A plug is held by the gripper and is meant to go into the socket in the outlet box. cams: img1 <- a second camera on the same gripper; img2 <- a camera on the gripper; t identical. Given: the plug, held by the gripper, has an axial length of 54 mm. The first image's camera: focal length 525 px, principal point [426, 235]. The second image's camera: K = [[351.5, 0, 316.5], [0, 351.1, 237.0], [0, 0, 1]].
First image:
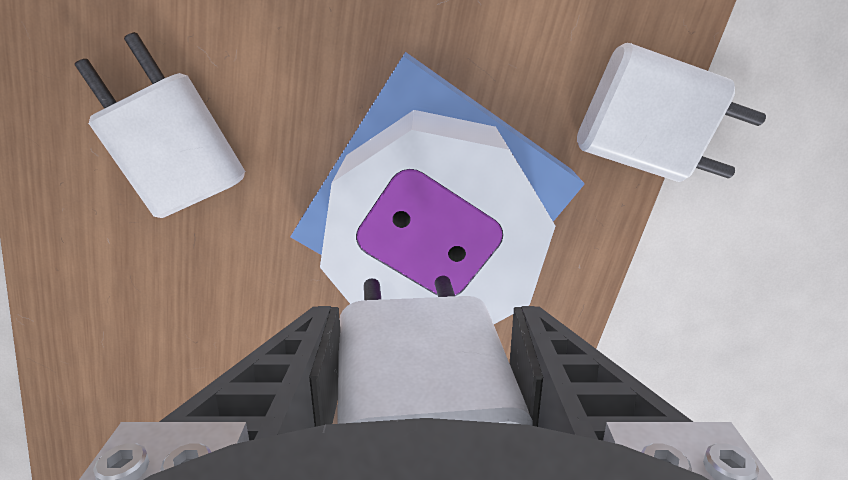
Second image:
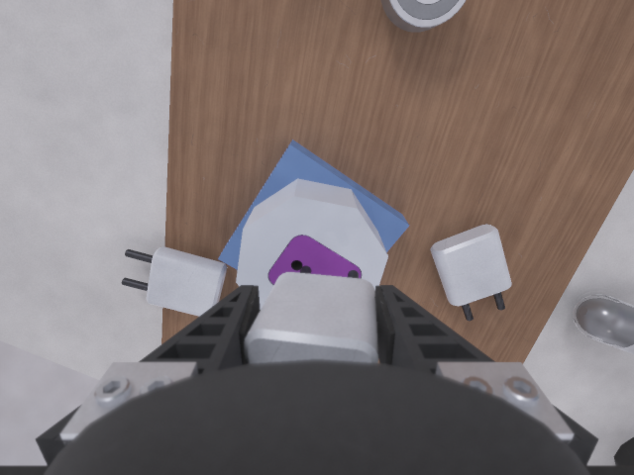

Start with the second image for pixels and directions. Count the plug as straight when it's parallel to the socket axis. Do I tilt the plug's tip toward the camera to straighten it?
Yes.
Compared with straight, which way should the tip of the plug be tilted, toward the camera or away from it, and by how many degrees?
Toward the camera, 4°
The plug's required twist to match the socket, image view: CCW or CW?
CW
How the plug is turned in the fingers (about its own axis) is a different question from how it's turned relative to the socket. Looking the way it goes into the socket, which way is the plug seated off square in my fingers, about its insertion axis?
Clockwise
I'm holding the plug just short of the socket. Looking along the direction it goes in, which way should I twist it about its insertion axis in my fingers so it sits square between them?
Counterclockwise
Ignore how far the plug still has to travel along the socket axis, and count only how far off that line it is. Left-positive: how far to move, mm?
6.3 mm
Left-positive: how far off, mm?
-6.3 mm
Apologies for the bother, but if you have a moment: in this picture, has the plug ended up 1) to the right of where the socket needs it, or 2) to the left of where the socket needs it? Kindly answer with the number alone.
1
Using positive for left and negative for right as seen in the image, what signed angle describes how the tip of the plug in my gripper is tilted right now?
-8°
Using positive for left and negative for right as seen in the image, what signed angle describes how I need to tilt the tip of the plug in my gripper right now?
8°
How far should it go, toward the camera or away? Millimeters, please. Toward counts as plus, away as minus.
-8.2 mm
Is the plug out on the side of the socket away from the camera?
No
